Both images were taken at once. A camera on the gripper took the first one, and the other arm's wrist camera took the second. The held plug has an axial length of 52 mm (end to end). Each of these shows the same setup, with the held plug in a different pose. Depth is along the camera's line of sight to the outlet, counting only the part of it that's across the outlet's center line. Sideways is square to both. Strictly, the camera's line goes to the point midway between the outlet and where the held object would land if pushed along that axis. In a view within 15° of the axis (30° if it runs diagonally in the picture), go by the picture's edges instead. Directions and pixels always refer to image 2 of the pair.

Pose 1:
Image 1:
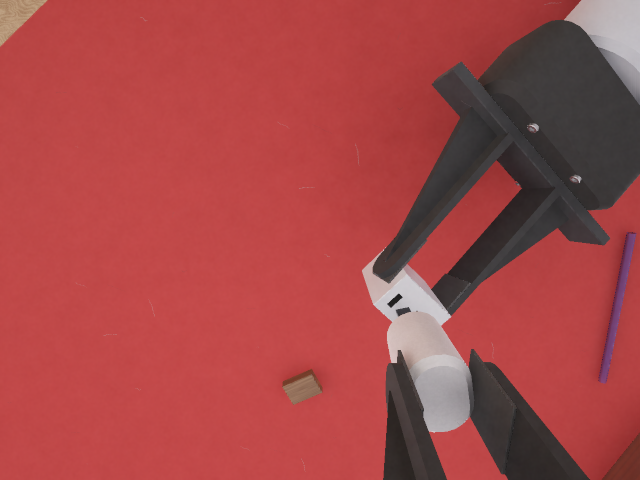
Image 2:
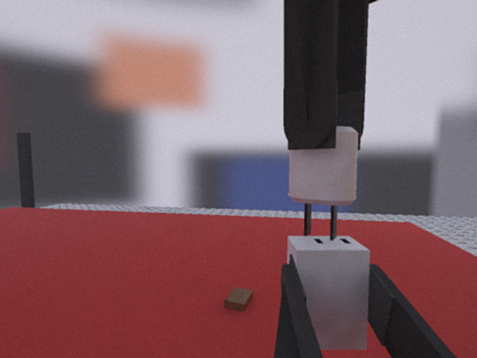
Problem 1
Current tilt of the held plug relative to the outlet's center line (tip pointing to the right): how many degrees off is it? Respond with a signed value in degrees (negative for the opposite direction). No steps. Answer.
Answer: 0

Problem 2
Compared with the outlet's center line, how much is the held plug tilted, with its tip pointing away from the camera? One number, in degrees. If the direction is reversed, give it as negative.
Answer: 0

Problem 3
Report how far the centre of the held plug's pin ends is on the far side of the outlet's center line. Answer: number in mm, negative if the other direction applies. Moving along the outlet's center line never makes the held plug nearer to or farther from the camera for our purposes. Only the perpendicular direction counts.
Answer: 3

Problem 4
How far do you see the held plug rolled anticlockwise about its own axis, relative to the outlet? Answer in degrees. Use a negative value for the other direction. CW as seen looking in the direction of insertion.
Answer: -34

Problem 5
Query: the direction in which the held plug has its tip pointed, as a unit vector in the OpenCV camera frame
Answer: [0.00, 1.00, 0.07]

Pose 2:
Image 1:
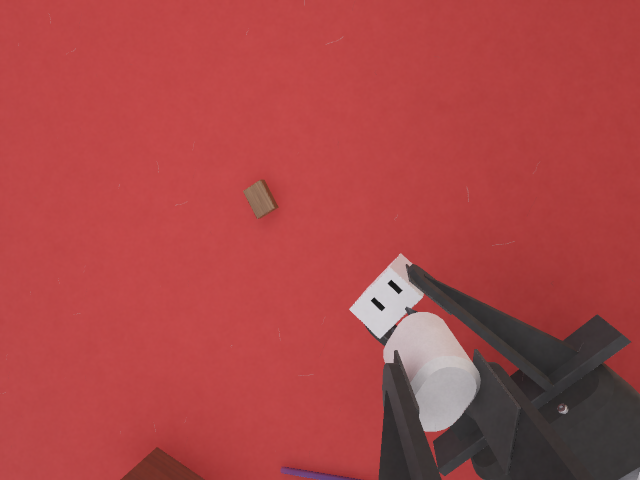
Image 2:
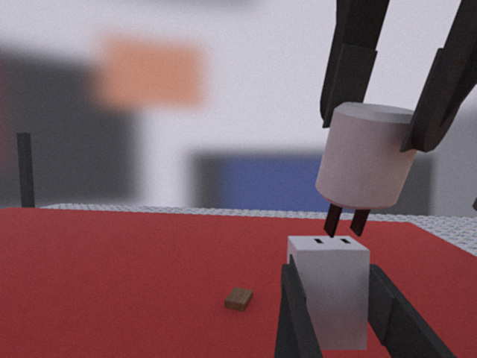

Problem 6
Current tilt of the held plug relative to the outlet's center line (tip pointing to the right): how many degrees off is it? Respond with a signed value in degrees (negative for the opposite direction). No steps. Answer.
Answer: -13

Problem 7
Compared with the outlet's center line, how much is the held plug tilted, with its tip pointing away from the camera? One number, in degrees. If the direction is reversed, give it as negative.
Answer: 18

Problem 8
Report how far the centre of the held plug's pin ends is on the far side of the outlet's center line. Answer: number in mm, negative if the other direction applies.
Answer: -13

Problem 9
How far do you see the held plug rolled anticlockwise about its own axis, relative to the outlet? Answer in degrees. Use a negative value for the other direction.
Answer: 12

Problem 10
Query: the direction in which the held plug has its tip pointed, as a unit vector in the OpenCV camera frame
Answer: [-0.10, 0.90, 0.42]

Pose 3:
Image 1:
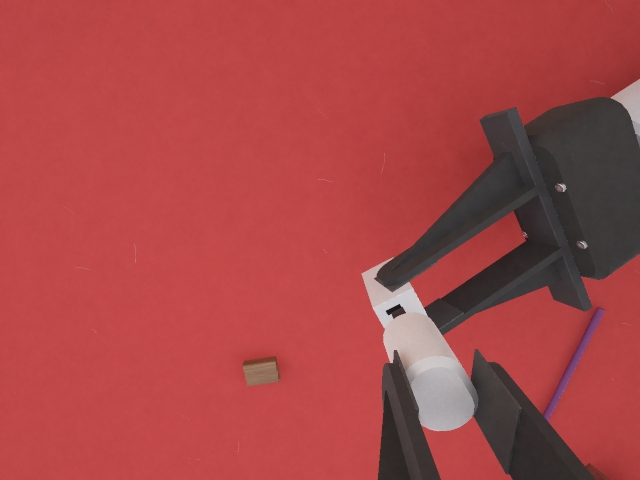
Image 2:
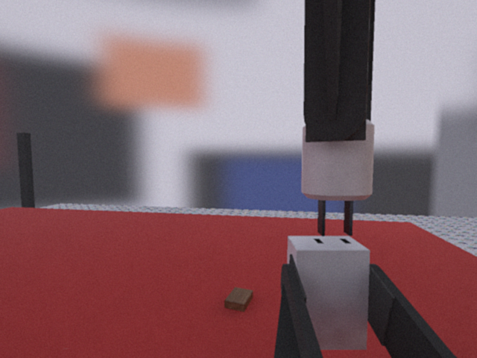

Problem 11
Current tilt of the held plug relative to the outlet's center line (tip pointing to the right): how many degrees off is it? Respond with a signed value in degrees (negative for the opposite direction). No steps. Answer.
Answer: 0

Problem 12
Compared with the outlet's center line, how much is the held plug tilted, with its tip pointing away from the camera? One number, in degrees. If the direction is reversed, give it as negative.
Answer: 0

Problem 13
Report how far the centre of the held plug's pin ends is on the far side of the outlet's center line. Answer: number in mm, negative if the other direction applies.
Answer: -1

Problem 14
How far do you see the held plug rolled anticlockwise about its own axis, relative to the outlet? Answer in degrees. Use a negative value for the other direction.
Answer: 1

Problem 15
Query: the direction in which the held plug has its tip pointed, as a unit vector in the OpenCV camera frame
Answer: [0.00, 1.00, 0.08]
